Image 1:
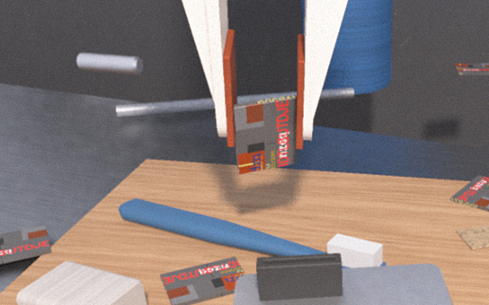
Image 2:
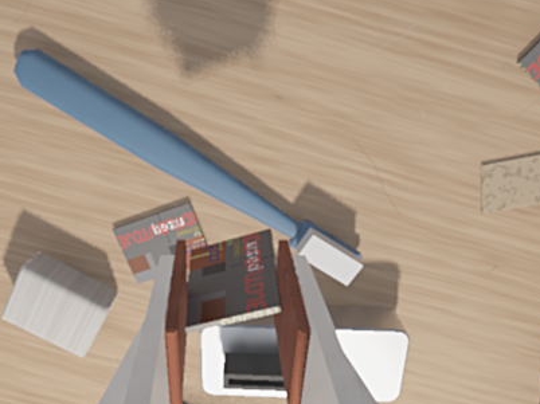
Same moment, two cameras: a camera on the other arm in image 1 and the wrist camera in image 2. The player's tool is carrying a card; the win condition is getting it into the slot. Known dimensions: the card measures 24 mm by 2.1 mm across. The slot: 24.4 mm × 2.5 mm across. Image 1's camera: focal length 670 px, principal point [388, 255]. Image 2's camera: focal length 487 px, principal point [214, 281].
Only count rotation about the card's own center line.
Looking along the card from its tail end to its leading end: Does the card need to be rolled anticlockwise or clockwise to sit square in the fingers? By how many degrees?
Clockwise, 19.0 degrees
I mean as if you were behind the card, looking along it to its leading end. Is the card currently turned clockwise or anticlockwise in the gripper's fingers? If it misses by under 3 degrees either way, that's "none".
Anticlockwise
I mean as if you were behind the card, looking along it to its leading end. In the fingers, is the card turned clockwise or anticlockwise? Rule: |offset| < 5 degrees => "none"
Anticlockwise
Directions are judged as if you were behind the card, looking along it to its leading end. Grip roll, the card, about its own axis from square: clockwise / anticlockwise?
Anticlockwise
